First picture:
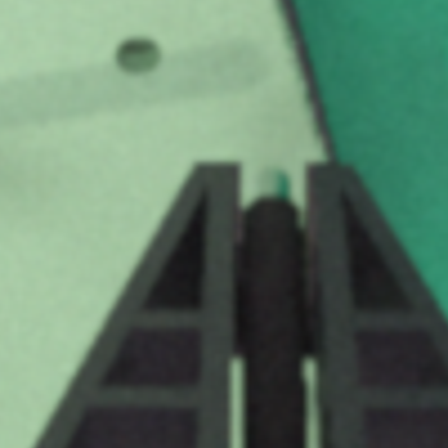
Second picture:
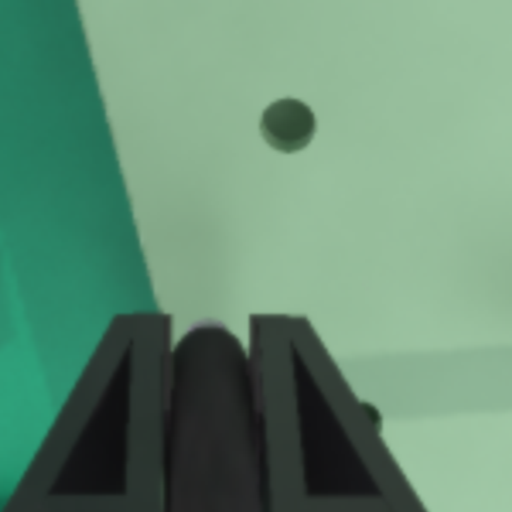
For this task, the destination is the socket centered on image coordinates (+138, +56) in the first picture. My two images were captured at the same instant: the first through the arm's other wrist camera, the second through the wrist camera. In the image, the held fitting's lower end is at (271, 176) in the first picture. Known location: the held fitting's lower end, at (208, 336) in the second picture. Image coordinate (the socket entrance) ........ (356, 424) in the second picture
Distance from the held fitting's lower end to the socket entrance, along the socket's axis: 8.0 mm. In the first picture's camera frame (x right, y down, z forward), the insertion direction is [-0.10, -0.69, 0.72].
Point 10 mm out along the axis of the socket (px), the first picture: (142, 112)
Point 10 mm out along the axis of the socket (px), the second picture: (355, 468)
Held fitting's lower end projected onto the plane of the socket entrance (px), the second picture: (214, 306)
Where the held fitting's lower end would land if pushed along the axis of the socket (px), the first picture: (264, 132)
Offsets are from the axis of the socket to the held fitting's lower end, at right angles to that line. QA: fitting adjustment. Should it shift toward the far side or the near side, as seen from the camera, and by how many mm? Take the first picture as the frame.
Near side, 12.7 mm
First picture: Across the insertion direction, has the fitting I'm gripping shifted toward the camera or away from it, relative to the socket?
It has shifted away from the camera.
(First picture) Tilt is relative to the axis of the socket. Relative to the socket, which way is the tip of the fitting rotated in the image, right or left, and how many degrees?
Right, 6 degrees
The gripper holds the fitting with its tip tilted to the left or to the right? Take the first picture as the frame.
The tip is tilted to the right.
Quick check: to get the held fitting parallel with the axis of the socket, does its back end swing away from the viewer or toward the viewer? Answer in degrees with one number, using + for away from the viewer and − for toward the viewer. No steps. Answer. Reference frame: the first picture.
-1
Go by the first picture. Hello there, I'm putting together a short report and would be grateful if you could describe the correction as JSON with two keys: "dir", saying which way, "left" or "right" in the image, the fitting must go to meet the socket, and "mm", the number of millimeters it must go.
{"dir": "left", "mm": 13.0}
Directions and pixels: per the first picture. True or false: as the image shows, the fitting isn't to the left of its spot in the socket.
True
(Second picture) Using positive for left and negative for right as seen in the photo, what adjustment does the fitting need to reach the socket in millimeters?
-14.9 mm
